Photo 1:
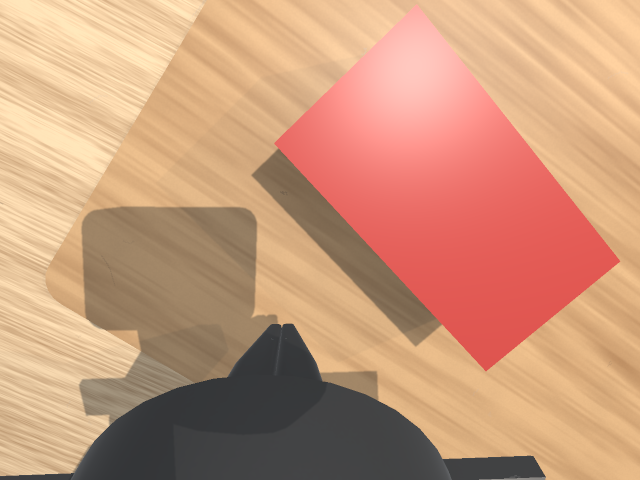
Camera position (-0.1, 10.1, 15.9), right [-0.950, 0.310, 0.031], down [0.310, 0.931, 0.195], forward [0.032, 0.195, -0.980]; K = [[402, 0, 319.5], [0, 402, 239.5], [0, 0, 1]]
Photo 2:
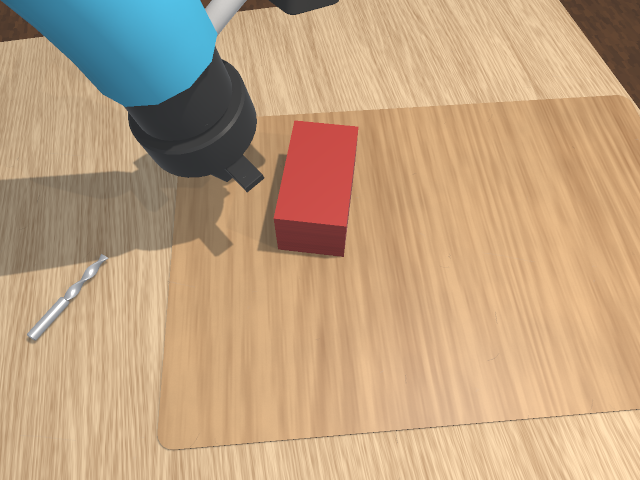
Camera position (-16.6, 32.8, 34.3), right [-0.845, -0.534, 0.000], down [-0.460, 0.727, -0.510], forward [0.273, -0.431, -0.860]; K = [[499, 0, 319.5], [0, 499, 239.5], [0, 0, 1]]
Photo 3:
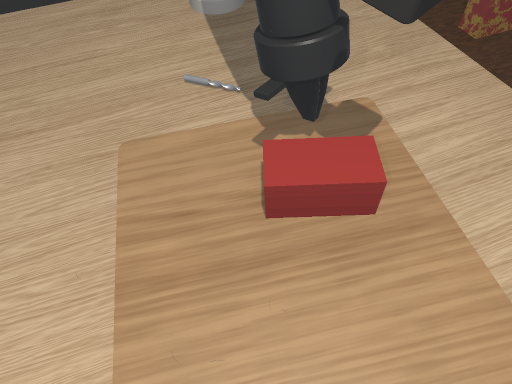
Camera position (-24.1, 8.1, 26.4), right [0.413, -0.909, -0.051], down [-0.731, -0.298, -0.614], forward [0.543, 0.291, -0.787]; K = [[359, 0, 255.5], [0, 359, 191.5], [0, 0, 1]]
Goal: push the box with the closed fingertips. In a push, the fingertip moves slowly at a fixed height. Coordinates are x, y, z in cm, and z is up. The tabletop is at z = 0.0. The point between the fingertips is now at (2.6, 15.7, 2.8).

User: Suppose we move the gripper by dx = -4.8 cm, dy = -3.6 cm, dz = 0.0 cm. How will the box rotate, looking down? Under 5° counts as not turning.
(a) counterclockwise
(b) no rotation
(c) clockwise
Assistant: c
